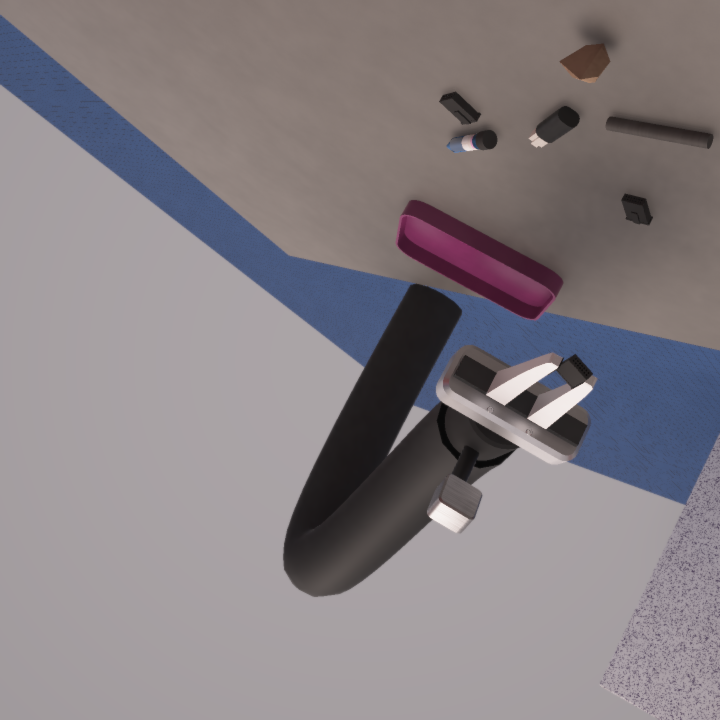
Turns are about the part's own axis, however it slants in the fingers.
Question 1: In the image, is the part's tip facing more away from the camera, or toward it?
Toward
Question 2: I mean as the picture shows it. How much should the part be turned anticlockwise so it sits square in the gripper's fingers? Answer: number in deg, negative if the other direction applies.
19.7
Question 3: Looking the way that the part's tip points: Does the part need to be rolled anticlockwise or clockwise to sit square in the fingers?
Clockwise
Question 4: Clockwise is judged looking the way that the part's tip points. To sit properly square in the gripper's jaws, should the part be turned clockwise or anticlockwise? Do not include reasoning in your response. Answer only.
Clockwise
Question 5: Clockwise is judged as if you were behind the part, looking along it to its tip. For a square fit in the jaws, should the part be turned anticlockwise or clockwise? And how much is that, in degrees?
19.7° clockwise
